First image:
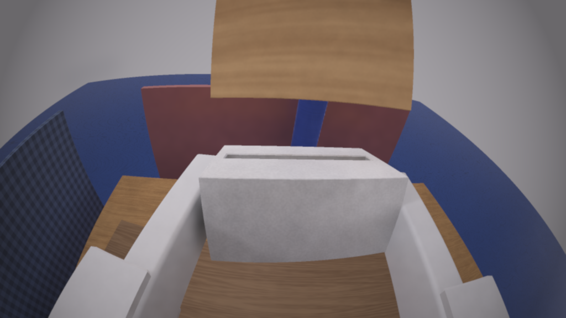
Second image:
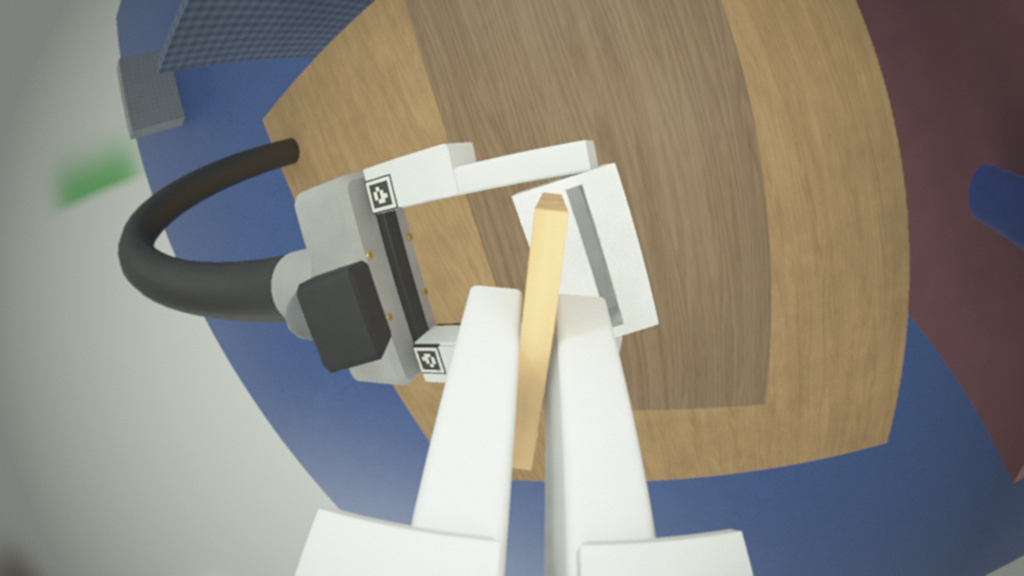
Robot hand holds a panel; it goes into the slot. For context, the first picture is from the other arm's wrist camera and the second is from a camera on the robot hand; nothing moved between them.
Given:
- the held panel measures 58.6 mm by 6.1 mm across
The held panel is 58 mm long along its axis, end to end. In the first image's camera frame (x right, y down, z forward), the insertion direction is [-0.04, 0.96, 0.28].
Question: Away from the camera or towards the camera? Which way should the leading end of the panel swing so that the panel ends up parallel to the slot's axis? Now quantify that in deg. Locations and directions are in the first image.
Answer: 0°
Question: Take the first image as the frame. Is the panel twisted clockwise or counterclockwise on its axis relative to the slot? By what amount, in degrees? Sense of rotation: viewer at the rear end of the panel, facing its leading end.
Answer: 25° clockwise
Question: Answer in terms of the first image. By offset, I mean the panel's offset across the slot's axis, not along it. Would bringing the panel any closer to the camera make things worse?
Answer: Yes
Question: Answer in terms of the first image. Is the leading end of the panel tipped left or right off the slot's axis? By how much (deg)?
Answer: 0°
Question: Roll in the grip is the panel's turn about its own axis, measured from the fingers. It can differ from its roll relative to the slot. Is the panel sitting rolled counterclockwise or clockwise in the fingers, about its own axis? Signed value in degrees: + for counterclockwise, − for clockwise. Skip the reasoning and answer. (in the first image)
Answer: 0
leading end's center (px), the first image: (301, 99)
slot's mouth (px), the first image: (301, 156)
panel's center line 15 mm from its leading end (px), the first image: (303, 47)
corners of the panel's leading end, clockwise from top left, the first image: (210, 98), (221, 97), (406, 110), (411, 111)
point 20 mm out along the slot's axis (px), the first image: (304, 105)
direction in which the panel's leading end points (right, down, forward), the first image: [-0.04, 0.96, 0.28]
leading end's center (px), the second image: (542, 280)
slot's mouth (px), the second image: (597, 260)
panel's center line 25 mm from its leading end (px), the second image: (539, 305)
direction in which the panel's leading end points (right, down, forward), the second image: [0.10, -0.29, 0.95]
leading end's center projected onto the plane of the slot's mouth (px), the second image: (544, 264)
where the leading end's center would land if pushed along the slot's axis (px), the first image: (297, 175)
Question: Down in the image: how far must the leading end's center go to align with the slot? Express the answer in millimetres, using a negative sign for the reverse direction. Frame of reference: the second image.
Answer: -2.5
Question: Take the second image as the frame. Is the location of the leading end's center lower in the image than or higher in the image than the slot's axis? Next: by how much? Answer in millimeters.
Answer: 2.5 mm lower
